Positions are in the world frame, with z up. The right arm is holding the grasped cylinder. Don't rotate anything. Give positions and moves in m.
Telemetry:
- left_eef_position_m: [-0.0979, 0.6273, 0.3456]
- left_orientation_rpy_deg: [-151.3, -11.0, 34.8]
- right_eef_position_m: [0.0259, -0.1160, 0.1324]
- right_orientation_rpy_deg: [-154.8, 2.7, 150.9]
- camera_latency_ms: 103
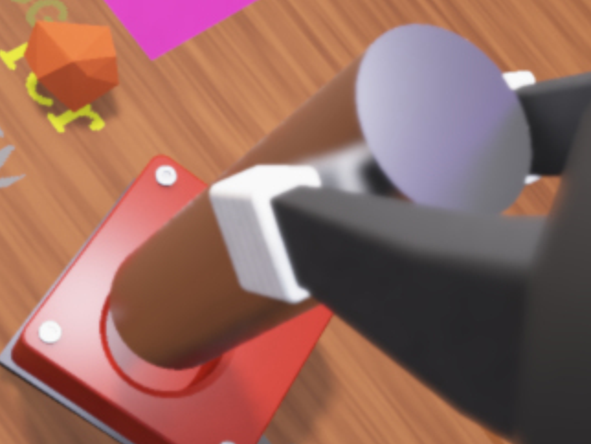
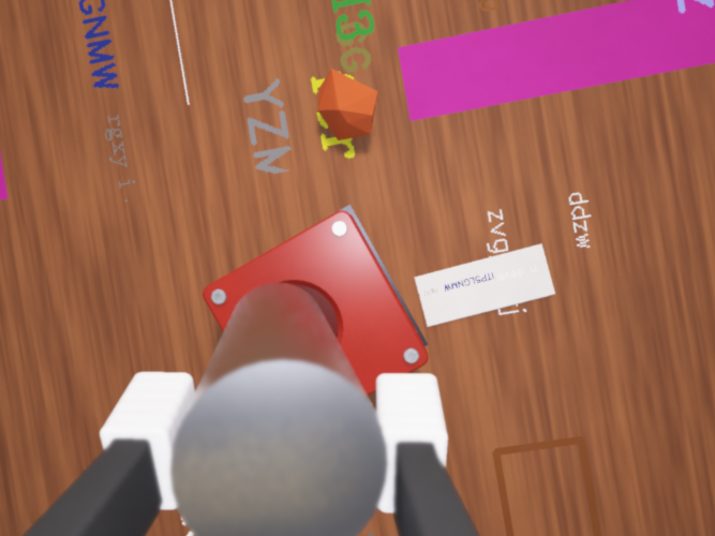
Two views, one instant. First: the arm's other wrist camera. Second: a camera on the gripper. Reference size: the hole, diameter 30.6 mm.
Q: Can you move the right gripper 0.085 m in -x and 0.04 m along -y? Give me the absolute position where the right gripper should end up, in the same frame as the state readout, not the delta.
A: [-0.0591, -0.1560, 0.1324]
